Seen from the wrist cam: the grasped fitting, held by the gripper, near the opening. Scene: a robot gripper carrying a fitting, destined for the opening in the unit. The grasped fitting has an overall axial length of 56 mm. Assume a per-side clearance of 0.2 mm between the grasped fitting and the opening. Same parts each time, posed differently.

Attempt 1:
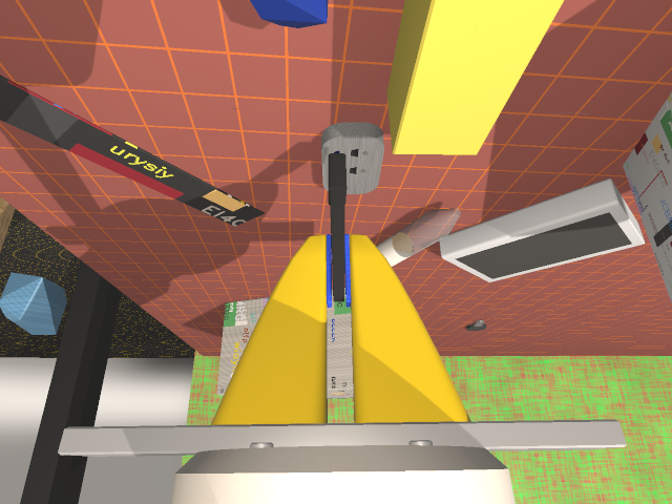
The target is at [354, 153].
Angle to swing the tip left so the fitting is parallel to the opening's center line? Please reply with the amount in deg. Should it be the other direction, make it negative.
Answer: 0
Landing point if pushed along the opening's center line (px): [336, 142]
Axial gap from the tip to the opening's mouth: 5.1 mm

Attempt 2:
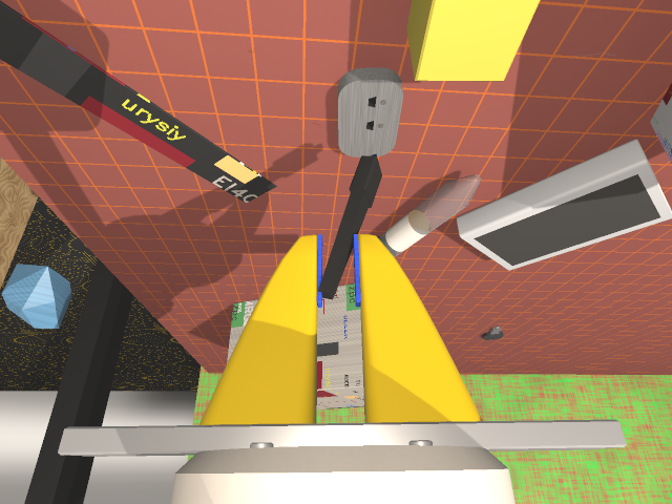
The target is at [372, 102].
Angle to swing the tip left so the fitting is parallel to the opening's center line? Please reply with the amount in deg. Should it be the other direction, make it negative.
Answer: 18
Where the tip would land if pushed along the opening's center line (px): [372, 115]
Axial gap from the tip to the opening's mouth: 20.5 mm

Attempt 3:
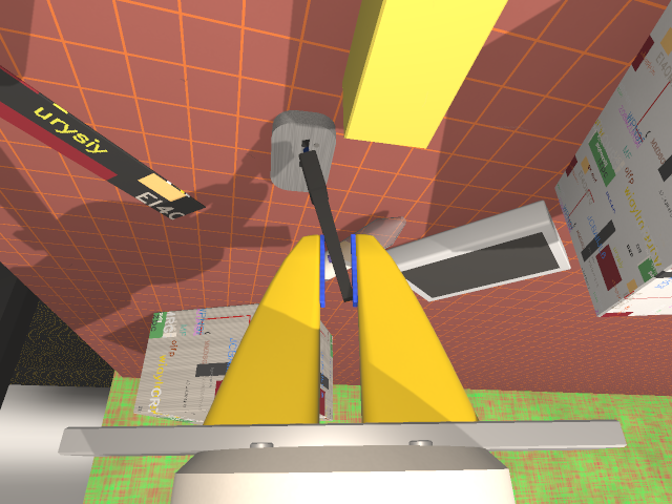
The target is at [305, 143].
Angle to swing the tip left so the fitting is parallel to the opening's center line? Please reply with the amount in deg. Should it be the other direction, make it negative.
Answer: -15
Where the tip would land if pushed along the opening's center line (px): [306, 133]
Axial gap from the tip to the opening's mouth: 8.1 mm

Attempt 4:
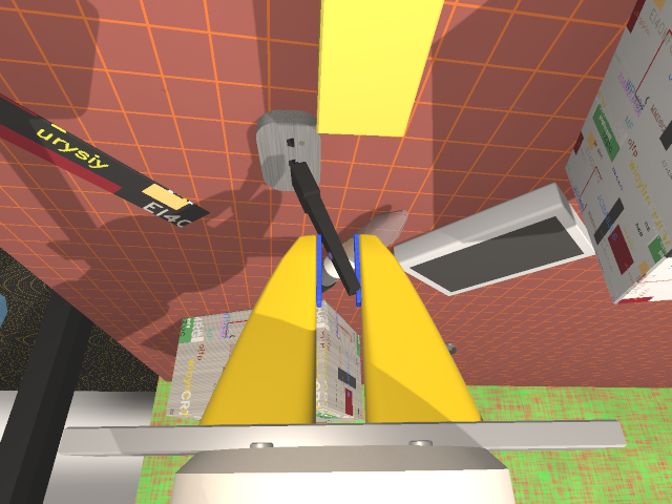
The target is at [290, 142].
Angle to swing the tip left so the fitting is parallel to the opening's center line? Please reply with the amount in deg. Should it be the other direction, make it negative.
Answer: -20
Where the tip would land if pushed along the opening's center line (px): [296, 146]
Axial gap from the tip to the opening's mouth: 9.2 mm
